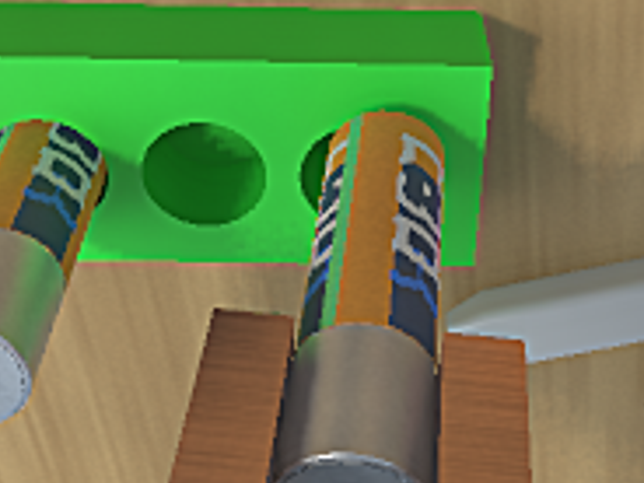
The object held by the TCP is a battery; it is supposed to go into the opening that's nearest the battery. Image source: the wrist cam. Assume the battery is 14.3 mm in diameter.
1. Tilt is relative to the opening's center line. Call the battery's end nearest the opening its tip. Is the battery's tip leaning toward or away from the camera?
It's leaning toward the camera.
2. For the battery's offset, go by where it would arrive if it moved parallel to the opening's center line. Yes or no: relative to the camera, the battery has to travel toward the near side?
No
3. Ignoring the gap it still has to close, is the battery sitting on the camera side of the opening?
Yes
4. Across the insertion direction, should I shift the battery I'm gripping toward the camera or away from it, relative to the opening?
I should shift it away from the camera.
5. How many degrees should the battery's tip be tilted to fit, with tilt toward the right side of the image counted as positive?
-5°
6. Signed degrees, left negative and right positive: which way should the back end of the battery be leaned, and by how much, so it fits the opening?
+5°
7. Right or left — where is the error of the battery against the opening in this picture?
Right
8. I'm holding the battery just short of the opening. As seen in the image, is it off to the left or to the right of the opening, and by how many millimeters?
To the right, 3.2 mm
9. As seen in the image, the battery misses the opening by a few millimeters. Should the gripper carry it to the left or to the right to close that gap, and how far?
To the left, 3.2 mm
